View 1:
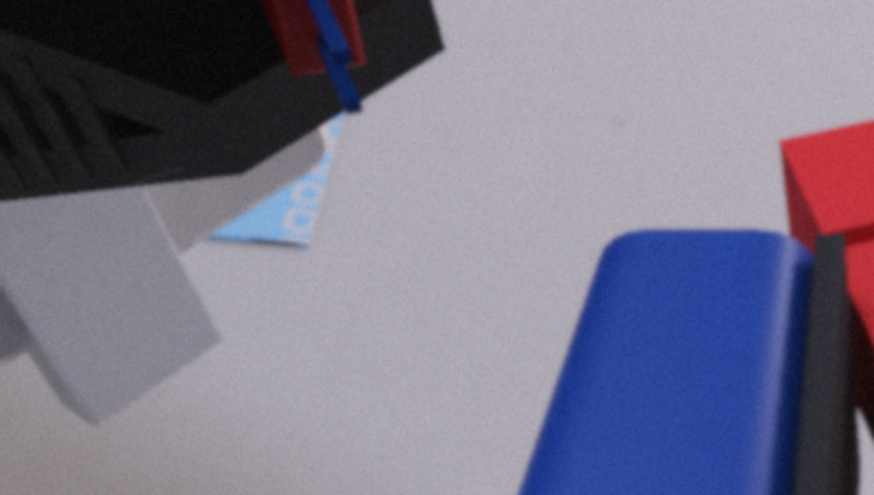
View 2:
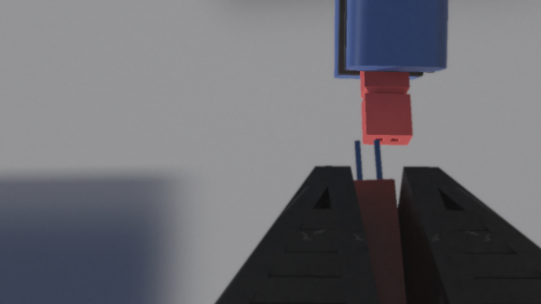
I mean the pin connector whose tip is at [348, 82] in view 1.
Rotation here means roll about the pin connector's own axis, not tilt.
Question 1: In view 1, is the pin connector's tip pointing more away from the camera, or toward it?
Toward

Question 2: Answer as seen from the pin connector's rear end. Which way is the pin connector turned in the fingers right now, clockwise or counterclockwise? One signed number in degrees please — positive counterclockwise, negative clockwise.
+6
